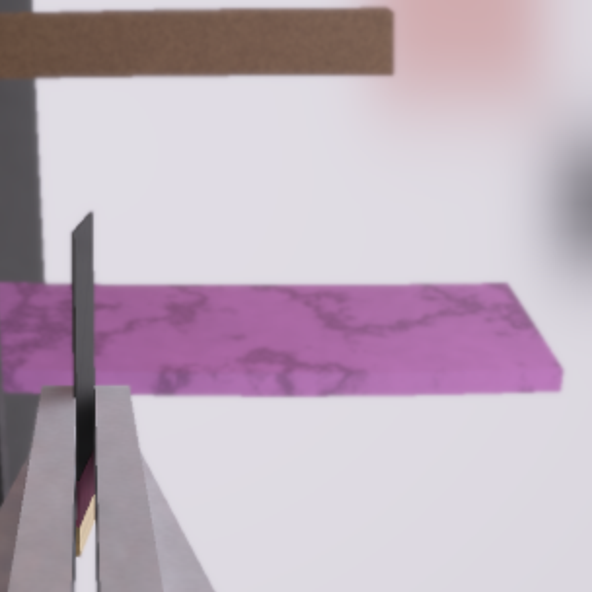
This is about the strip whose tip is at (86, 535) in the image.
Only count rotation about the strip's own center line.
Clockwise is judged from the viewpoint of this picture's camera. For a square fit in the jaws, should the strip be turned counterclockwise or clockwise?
Counterclockwise
